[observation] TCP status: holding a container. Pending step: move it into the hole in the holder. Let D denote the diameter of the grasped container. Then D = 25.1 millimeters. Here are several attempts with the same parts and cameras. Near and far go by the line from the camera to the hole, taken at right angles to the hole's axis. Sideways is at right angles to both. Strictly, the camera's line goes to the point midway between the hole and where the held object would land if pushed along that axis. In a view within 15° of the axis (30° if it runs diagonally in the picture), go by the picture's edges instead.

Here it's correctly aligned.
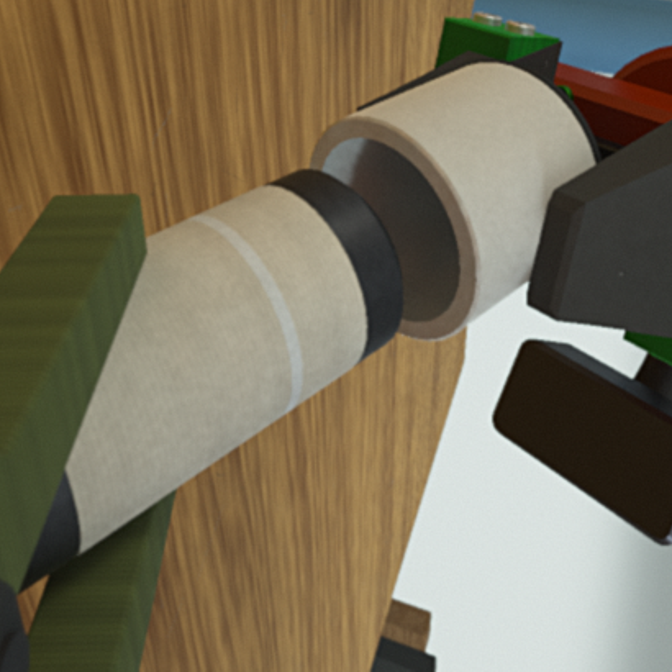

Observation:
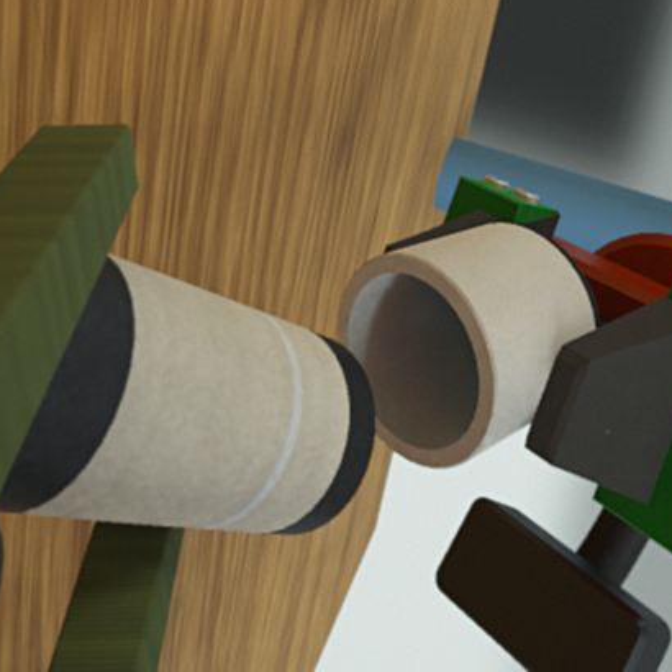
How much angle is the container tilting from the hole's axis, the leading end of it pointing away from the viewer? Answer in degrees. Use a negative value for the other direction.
22
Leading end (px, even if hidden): (305, 431)

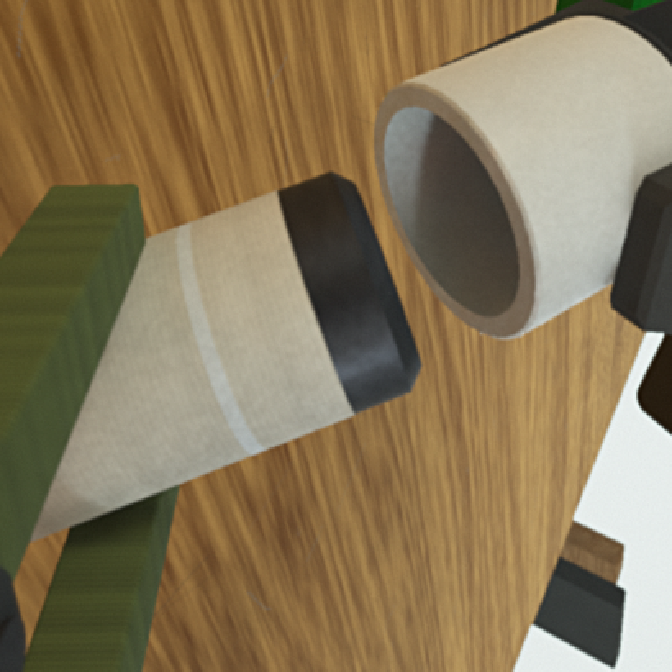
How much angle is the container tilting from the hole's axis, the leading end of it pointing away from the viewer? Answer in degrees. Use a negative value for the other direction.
-19
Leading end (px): (386, 271)

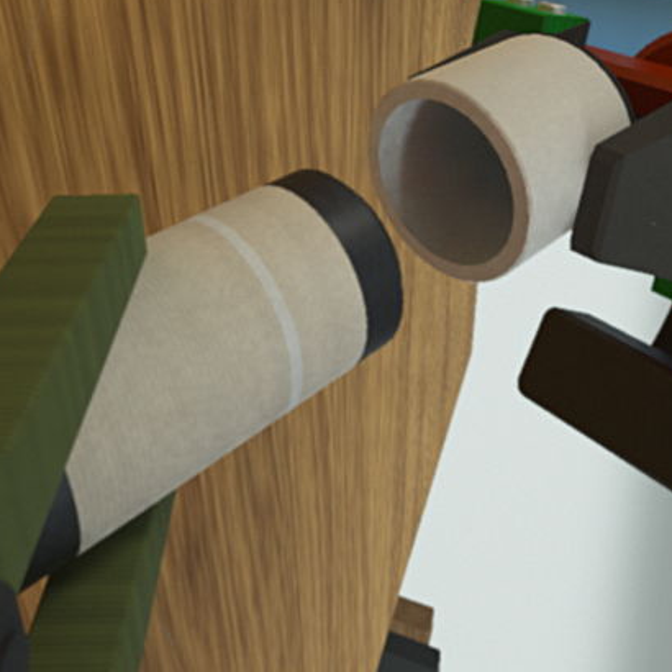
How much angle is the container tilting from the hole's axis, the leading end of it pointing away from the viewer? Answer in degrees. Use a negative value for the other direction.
0
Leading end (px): (344, 253)
